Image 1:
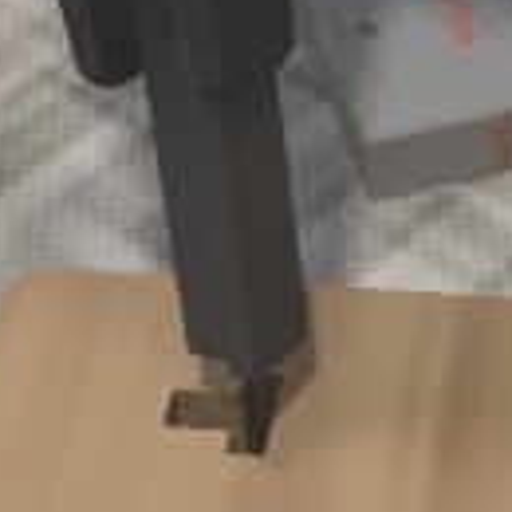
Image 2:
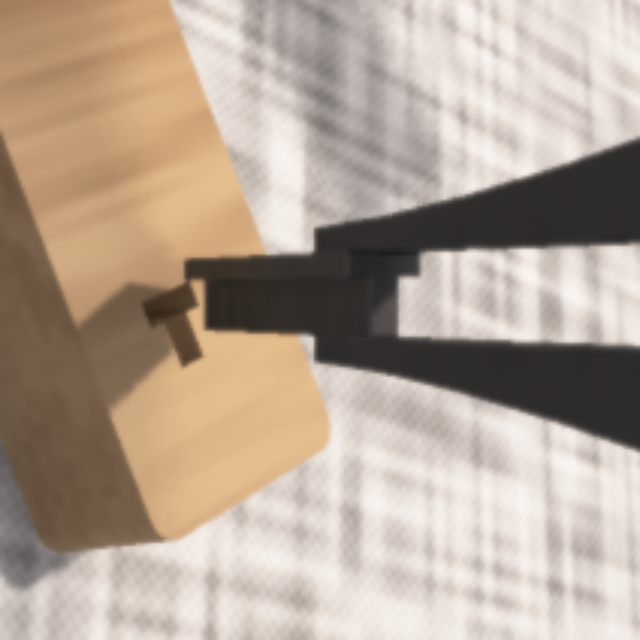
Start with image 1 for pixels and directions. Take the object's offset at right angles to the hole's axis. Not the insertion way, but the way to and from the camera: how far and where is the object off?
1 mm too close to the camera
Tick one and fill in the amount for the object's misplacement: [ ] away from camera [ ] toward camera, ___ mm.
Toward camera, 1 mm
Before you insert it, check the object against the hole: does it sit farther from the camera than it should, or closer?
Closer
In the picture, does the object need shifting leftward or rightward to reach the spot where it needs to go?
It needs shifting leftward.
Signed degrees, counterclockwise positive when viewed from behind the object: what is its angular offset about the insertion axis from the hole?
-19
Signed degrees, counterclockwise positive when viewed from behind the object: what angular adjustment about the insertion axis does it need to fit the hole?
+19
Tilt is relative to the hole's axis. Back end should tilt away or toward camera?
toward
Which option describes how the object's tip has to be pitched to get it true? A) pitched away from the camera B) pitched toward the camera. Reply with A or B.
A
